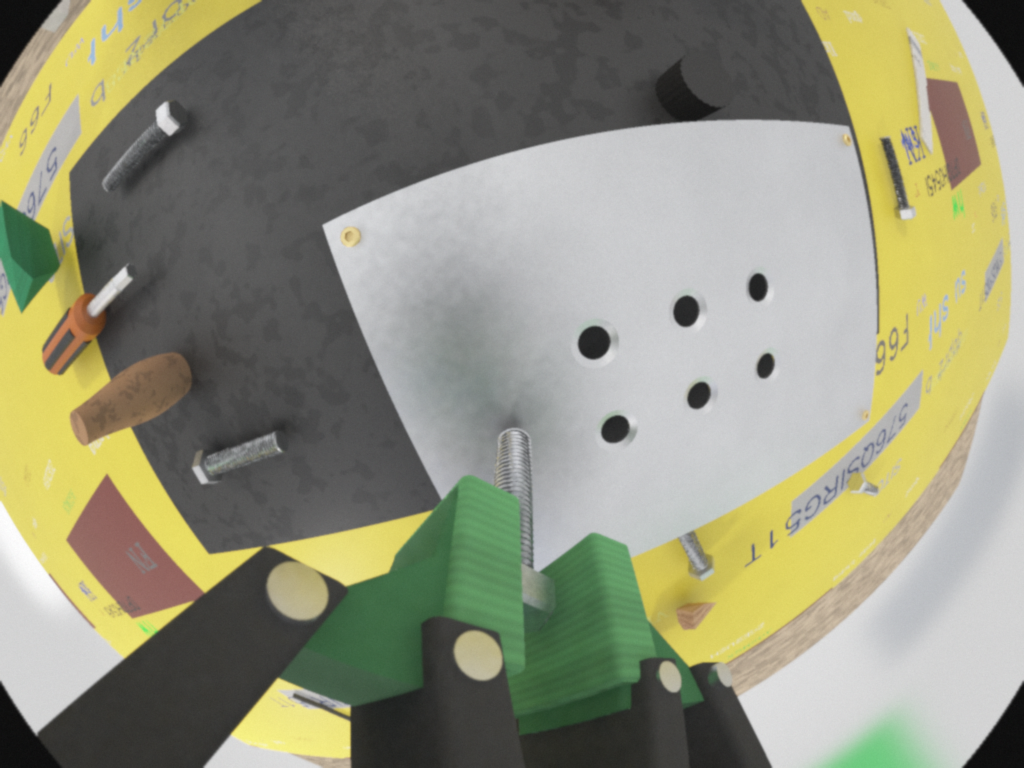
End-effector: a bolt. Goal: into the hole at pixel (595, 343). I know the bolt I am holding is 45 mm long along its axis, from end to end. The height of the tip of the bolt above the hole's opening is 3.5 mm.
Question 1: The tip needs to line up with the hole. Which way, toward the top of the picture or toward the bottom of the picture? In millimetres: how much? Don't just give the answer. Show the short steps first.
Tip at [514, 441], hole at [595, 343]
Gap along the axis ≈ 3.5 mm
Pushed straight in, it lands at [513, 434]
Its miss has a component of 88.8 px toward the bottom of the picture
Scale that way ≈ 4.0 px/mm
Offset = 88.8 / 4.0 = 22.2 mm
=> up, 22.2 mm
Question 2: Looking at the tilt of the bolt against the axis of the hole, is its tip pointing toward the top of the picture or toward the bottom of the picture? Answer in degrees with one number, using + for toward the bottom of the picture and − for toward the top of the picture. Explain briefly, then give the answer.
Tip at [514, 441]
10 mm back along its center line: [513, 467]
If it were straight, that would be at [519, 462]
The difference has a component of 5.2 px toward the bottom of the picture
At about 4.02 px/mm, that's 5.2 / 4.02 = 1.3 mm
Its tail end leans asin(1.3 / 10) = 7° that way, so its tip points toward the top of the picture
=> -7
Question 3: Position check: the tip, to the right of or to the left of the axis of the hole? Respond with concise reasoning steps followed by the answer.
Tip at [514, 441], hole at [595, 343]
Gap along the axis ≈ 3.5 mm
Pushed straight in, it lands at [513, 434]
Its miss has a component of 80.0 px left
Scale that way ≈ 4.14 px/mm
Offset = 80.0 / 4.14 = 19.3 mm
=> left
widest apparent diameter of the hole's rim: 35 px
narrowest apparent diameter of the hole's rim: 33 px
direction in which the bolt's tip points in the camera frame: [0.03, -0.44, 0.90]
